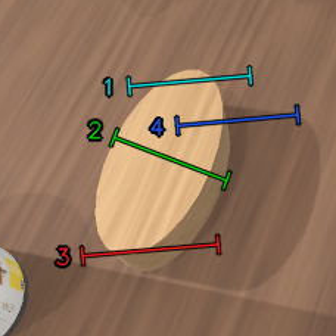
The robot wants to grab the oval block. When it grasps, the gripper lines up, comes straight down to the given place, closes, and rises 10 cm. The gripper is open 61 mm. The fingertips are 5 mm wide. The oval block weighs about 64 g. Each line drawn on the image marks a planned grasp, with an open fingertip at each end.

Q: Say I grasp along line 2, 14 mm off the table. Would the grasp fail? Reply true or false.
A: false
